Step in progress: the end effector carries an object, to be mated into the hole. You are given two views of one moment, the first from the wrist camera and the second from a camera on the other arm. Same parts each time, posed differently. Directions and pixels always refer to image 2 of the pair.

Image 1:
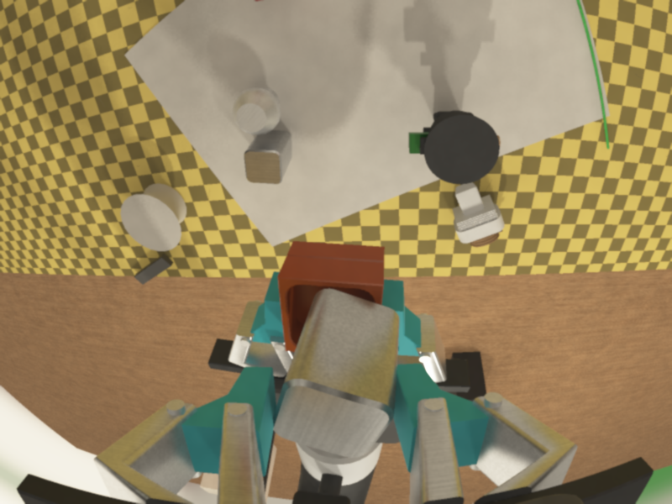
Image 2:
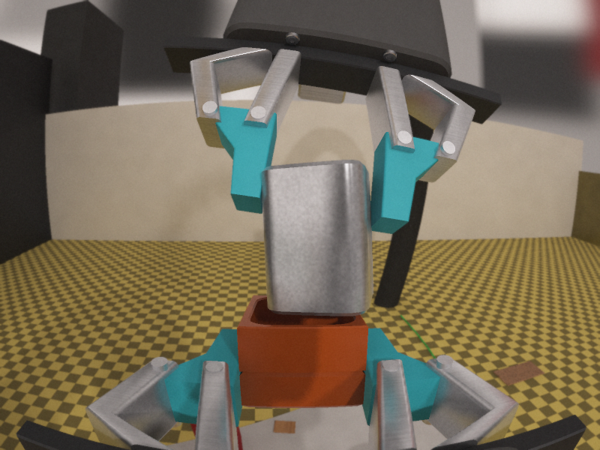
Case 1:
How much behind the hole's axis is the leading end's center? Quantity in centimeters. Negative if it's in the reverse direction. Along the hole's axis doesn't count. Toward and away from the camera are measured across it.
-0.02

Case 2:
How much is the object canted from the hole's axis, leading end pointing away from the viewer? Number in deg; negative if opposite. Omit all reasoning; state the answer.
-1

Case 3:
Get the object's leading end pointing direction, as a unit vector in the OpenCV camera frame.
[0.04, 1.00, 0.02]

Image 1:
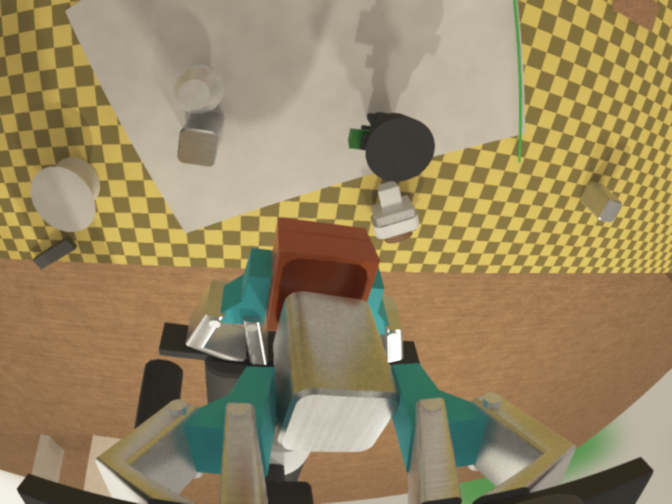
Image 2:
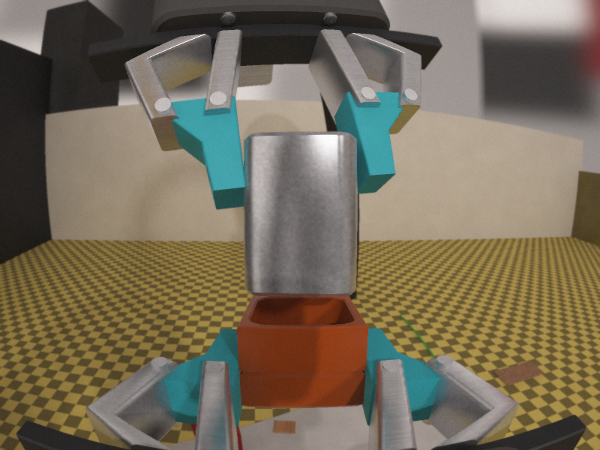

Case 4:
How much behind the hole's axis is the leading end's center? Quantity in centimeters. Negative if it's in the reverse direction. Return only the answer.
-0.59

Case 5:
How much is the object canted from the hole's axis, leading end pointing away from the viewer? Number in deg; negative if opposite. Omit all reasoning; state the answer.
0

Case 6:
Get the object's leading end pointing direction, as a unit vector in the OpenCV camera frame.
[0.00, 1.00, 0.04]

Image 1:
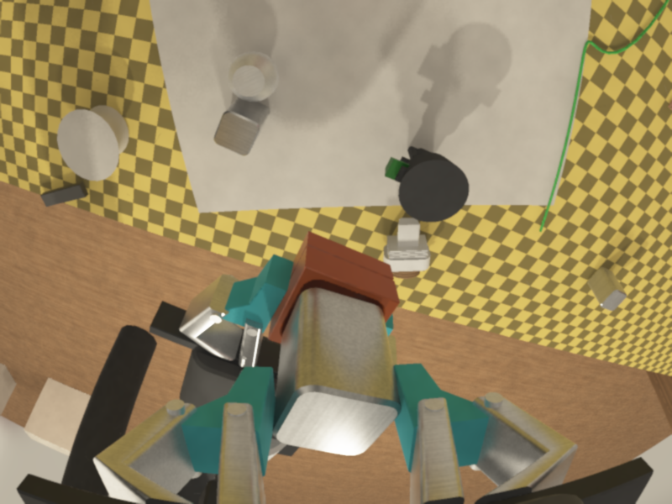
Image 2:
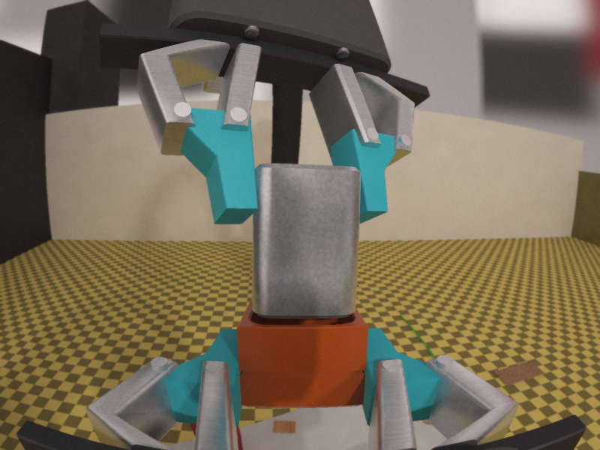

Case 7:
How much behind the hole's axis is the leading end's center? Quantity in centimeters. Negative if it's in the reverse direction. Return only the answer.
-0.01

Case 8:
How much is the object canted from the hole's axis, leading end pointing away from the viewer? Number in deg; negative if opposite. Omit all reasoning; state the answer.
1

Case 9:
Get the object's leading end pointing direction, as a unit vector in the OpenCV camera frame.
[-0.02, 1.00, 0.06]

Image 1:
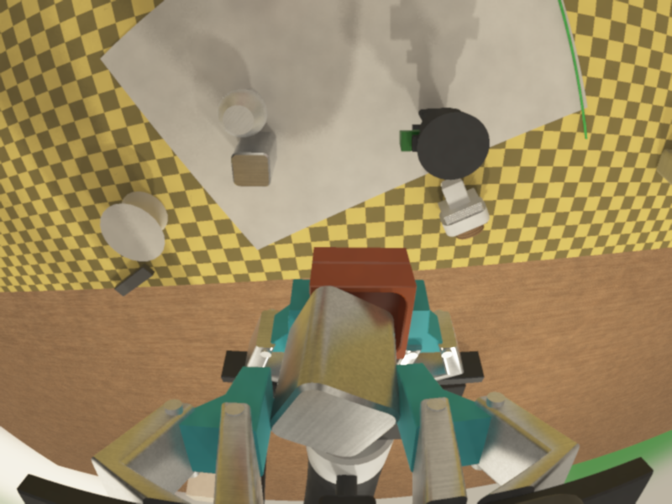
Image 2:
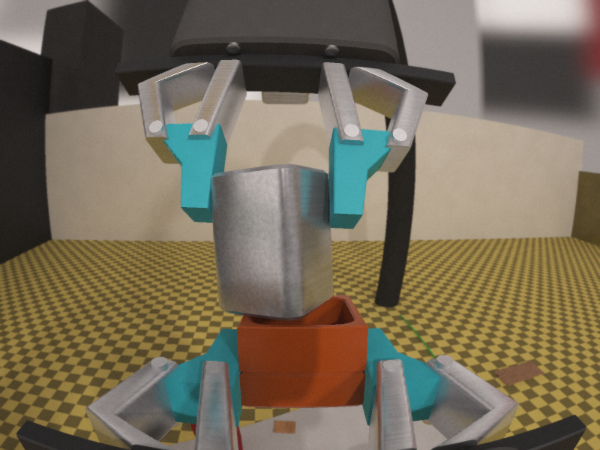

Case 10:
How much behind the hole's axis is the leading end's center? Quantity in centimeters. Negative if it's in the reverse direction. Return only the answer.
0.15

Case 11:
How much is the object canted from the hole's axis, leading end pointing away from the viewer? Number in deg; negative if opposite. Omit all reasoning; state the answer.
0

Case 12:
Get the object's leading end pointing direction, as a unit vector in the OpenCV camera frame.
[0.05, 1.00, 0.05]
